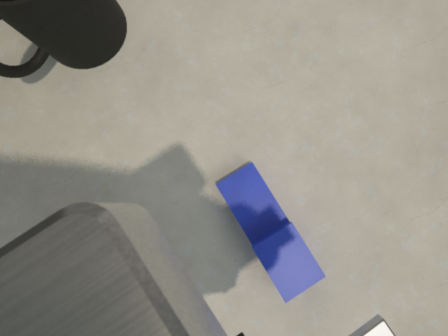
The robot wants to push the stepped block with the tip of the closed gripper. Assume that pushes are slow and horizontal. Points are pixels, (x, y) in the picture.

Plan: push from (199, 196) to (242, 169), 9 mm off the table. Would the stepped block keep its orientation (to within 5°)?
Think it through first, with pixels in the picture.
In the picture, it goes mostly right.
The center of mass is at (274, 238).
The push's line passes above the center of mass.
Pushing right, above the center of mass, turns it clockwise.
Answer: No.
